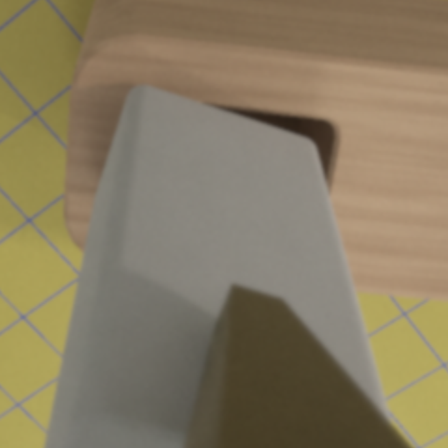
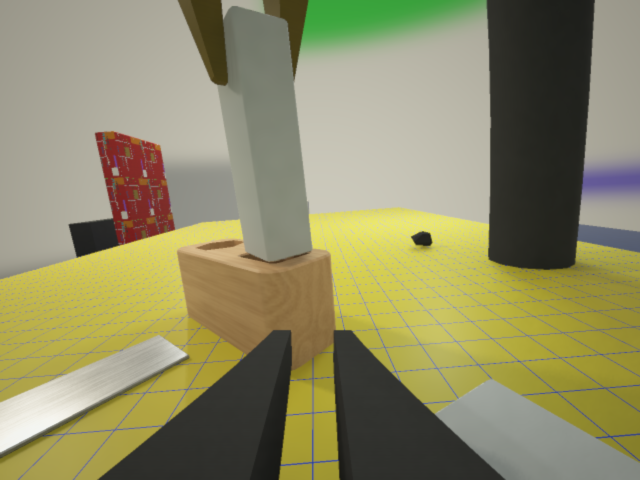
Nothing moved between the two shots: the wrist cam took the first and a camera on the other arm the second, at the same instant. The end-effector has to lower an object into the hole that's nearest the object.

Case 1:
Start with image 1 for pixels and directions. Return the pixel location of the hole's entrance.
[230, 179]
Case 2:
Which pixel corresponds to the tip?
[203, 176]
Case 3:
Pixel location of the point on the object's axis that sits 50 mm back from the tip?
[206, 293]
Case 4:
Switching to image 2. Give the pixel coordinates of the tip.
[277, 251]
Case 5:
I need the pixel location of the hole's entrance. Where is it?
[274, 253]
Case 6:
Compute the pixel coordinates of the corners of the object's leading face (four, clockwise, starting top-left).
[245, 251], [283, 242], [313, 250], [270, 262]
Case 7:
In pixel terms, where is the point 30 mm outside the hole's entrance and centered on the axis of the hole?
[268, 204]
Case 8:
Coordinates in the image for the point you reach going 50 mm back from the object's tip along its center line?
[265, 163]
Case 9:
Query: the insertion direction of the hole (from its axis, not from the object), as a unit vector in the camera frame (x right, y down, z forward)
[0.08, 0.98, 0.18]
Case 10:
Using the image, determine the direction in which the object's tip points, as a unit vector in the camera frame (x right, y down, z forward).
[0.10, 0.97, 0.21]
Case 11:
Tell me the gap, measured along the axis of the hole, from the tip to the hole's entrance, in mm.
2.3 mm
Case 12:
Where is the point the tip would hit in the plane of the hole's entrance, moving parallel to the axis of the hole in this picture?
[278, 255]
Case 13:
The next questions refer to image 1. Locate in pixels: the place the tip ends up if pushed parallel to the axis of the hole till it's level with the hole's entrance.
[203, 171]
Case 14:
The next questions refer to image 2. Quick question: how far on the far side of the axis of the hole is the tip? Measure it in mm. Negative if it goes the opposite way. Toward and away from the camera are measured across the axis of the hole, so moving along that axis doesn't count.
-5.0
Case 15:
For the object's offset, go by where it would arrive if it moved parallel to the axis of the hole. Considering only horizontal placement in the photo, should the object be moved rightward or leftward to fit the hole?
It should be moved leftward.
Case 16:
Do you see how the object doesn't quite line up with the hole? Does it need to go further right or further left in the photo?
It needs to go further left.
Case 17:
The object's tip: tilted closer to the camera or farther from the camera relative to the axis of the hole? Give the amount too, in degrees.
farther, 1°
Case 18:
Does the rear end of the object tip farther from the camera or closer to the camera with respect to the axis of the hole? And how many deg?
closer, 1°
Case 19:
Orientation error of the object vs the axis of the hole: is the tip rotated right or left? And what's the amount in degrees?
right, 2°
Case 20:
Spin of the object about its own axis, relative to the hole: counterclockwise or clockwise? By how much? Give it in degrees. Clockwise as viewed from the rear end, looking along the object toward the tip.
clockwise, 12°
